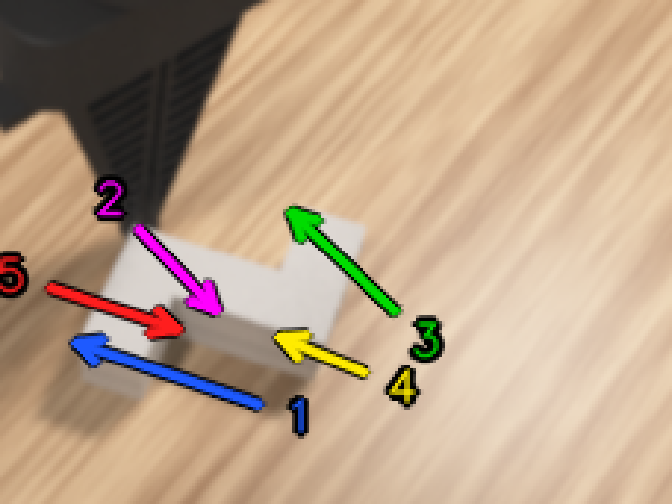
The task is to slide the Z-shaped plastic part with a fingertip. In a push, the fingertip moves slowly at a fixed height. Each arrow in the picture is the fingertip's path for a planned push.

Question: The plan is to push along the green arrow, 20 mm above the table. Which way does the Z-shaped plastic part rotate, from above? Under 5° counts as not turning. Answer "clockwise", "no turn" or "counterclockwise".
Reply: counterclockwise
